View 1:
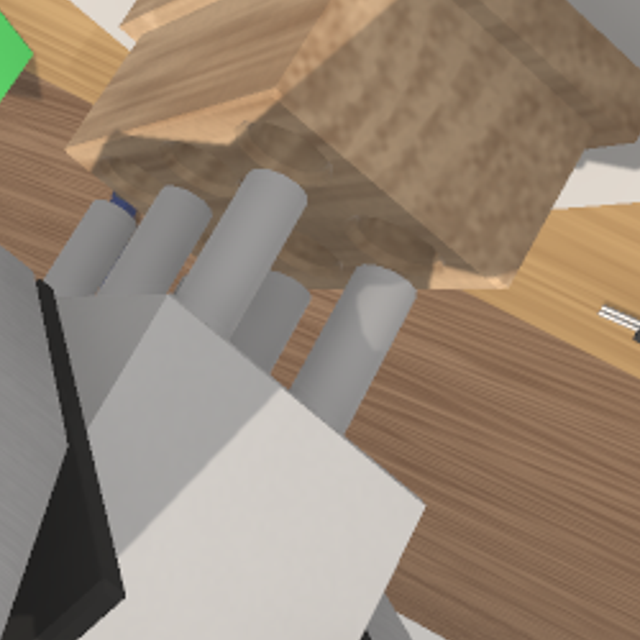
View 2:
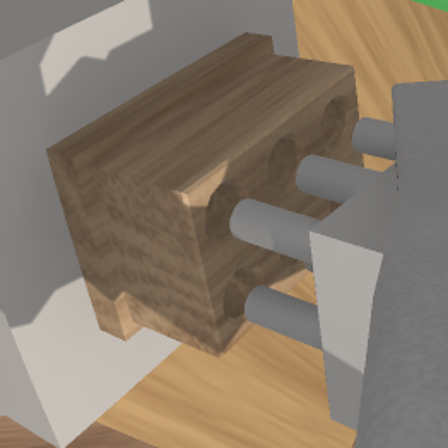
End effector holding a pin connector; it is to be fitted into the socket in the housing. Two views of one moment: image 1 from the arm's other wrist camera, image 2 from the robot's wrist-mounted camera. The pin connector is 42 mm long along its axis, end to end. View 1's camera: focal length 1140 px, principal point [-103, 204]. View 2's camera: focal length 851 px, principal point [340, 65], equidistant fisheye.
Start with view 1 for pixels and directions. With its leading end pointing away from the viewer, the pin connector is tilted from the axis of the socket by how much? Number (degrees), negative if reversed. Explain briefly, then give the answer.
Leading end at [236, 245]
20 mm back along its center line: [120, 442]
If it were straight, that would be at [115, 440]
The difference has a component of 1.9 px toward the viewer
At about 1.9 px/mm, that's 1.9 / 1.9 = 1.0 mm
Its rear end leans asin(1.0 / 20) = 3° that way, so its leading end points away from the viewer
Answer: 3
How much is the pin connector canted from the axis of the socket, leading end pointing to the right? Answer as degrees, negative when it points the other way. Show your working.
Leading end at [236, 245]
20 mm back along its center line: [120, 442]
If it were straight, that would be at [115, 440]
The difference has a component of 5.4 px to the right
At about 12.69 px/mm, that's 5.4 / 12.69 = 0.4 mm
Its rear end leans asin(0.4 / 20) = 1° that way, so its leading end points to the left
Answer: -1
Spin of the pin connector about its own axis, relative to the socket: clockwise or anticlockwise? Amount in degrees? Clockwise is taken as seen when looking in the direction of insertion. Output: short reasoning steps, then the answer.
Across its leading end, its midline runs from [172, 191] to [298, 297]
Matched to the socket, that would run from [171, 191] to [300, 297]
So it's rolled about 2° clockwise
Answer: Clockwise, 2 degrees
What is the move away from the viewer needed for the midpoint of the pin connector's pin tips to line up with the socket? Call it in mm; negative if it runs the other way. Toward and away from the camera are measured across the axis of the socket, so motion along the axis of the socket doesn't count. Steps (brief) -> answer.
View 1: leading end at [236, 245], socket at [250, 211]
View 2: leading end at [312, 215], socket at [292, 205]
Let g be the gap along the axis, d the offset away from view 1's camera, and s the offset to the right in view 1
s ≈ 0.5 mm
In view 1 it looks 3.1 mm out along the axis: 0.93 g + 0.37 d = 3.1
In view 2 it looks 0.6 mm across the axis (down is positive): -0.9 d - 0.44 s = 0.6
Solving: g = 3.7 mm, d = -0.9 mm
Answer: 0.9
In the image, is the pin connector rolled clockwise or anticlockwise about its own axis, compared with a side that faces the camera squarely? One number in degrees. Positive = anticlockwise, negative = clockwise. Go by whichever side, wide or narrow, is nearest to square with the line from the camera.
-29
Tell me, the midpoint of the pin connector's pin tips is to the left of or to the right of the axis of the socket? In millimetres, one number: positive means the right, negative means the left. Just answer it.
0.5
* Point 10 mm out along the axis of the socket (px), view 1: [192, 304]
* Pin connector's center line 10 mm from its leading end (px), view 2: [380, 235]
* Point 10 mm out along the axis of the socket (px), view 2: [360, 222]
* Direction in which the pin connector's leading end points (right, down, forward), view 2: [-0.82, -0.15, 0.56]
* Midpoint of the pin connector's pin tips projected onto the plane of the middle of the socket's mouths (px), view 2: [288, 209]
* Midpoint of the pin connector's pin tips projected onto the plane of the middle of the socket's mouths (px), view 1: [257, 210]
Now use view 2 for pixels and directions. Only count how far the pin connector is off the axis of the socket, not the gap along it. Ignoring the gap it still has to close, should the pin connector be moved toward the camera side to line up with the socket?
No
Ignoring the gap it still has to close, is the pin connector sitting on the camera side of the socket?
Yes
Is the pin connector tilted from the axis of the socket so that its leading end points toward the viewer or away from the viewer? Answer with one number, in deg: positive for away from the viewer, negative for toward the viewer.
2
